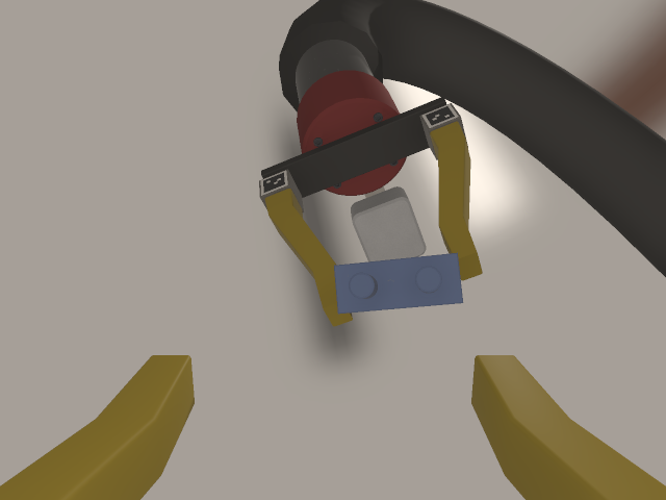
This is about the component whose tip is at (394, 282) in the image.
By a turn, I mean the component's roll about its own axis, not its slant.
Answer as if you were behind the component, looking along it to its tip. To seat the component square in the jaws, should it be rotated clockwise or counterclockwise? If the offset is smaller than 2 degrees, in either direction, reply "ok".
Clockwise
